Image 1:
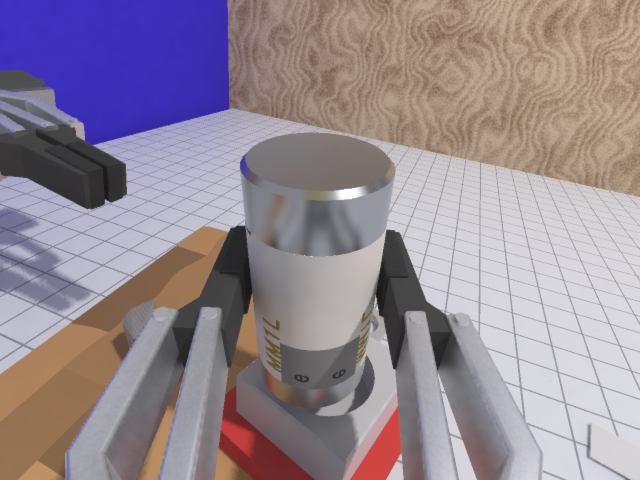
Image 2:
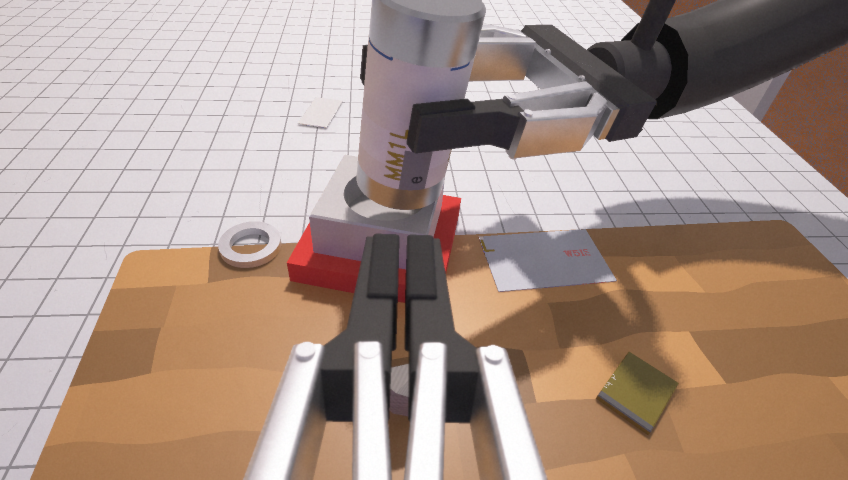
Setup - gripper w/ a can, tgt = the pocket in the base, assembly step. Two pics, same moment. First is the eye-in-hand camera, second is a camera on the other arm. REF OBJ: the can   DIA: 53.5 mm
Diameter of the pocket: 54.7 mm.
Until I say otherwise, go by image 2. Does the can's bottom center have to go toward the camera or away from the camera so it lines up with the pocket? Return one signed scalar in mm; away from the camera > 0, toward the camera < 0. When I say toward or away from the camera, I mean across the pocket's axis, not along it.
5

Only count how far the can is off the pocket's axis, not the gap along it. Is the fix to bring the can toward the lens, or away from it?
Away from the lens, 5 mm.

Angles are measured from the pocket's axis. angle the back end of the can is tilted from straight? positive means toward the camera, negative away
+2°

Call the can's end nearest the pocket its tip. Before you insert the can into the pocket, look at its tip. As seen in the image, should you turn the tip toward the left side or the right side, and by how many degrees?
The right side, 6 degrees

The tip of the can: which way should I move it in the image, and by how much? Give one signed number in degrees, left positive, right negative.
-6°

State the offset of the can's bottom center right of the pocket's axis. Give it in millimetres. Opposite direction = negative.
8

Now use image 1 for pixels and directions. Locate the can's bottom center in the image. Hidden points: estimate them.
(312, 361)

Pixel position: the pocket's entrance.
(325, 369)

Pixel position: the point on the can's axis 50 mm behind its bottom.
(314, 290)

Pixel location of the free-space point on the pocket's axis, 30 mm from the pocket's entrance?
(332, 330)

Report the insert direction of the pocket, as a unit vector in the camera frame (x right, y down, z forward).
[-0.12, 0.86, 0.50]

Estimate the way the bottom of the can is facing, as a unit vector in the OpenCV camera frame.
[-0.05, 0.82, 0.57]

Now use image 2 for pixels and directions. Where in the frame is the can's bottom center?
(399, 183)

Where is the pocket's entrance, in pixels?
(386, 193)

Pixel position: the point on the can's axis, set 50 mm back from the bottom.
(411, 112)

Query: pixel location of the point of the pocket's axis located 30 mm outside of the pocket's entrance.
(386, 153)

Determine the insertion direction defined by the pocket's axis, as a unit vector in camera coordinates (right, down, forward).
[-0.06, 0.72, 0.69]

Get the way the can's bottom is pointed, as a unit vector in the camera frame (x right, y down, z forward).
[-0.16, 0.69, 0.70]

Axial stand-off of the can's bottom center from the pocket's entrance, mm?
12 mm

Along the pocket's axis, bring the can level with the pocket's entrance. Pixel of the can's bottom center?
(398, 198)

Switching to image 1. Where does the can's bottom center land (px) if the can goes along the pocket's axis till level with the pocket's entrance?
(310, 376)

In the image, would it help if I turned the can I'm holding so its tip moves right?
No

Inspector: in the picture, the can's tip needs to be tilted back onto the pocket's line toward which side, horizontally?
Left

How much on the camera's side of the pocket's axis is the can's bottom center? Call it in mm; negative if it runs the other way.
6
